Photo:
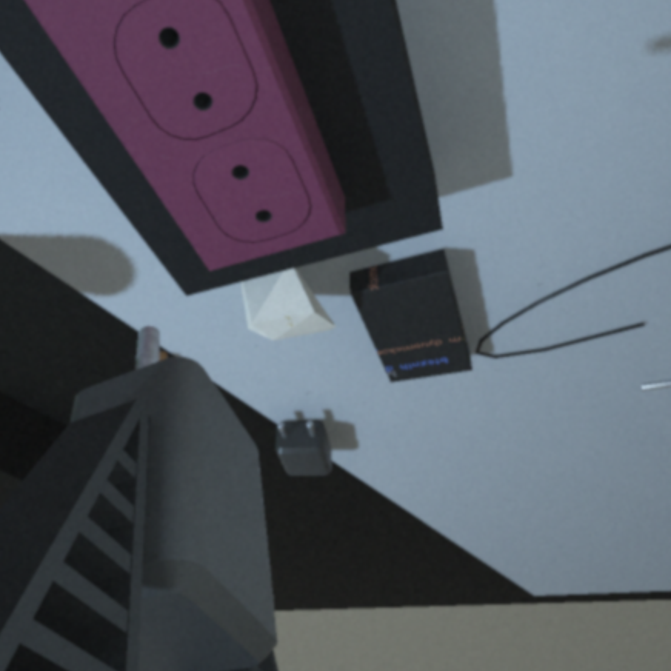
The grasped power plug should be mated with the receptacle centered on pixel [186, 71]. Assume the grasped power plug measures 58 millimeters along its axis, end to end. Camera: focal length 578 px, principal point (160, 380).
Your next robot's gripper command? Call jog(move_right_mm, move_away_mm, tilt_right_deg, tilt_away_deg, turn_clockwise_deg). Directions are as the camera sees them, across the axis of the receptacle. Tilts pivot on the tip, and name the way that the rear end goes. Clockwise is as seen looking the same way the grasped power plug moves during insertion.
jog(-9.5, -12.9, -4, 14, 0)
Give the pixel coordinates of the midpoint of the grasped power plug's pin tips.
(171, 363)
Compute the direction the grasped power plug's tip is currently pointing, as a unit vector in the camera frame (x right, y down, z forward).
[0.04, -0.71, 0.71]
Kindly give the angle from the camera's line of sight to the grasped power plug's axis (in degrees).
43
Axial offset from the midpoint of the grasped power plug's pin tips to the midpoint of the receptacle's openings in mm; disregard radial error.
83.5 mm
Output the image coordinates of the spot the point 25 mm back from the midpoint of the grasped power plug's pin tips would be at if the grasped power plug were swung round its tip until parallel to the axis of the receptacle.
(153, 472)
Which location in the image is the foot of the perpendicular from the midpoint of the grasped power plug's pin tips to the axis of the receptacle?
(132, 318)
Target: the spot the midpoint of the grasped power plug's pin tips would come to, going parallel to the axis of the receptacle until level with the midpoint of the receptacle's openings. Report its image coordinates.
(212, 121)
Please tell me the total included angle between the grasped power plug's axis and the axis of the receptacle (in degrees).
15
